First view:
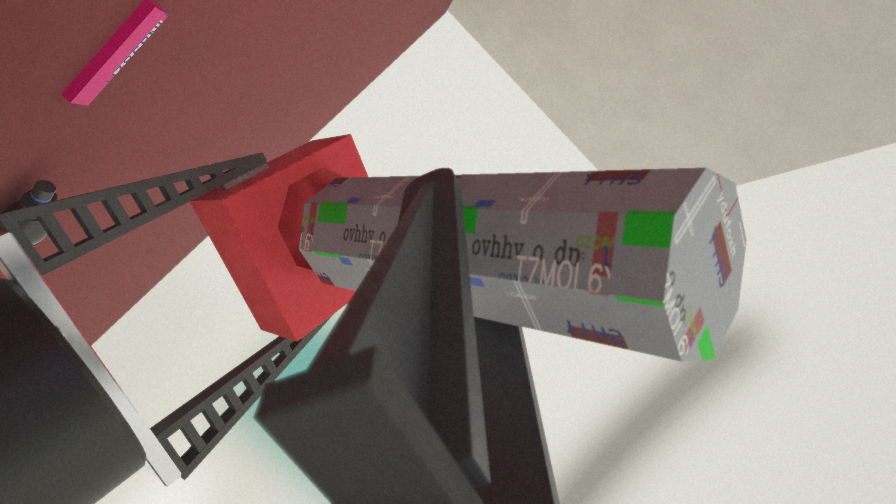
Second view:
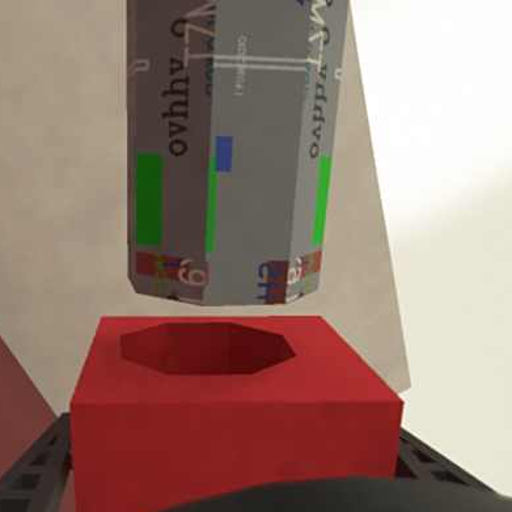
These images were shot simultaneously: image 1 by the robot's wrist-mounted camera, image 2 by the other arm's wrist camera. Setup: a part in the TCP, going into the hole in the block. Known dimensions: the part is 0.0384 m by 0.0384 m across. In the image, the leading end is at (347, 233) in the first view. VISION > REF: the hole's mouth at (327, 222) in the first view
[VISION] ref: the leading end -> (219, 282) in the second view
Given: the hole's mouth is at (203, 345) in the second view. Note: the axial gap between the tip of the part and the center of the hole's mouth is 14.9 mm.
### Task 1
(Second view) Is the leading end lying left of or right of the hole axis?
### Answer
Right
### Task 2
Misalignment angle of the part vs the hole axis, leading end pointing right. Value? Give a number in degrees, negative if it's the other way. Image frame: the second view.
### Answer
-1
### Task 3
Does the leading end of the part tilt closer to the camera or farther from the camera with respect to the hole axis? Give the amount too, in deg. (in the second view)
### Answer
1 degree farther
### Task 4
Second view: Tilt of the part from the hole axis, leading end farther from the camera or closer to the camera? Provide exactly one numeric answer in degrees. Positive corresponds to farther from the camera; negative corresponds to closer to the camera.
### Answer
1
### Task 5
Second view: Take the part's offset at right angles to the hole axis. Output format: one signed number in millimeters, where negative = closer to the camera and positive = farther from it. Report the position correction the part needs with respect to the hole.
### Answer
2.4
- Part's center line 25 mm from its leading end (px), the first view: (389, 237)
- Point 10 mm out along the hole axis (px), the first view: (342, 222)
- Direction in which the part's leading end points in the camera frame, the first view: [-0.69, -0.08, 0.72]
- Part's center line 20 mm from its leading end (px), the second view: (224, 186)
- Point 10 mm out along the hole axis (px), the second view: (204, 302)
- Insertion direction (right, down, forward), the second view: [0.00, 0.94, 0.33]
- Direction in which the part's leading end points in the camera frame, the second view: [-0.02, 0.94, 0.35]
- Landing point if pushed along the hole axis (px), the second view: (218, 348)
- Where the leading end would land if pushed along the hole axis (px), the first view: (325, 232)
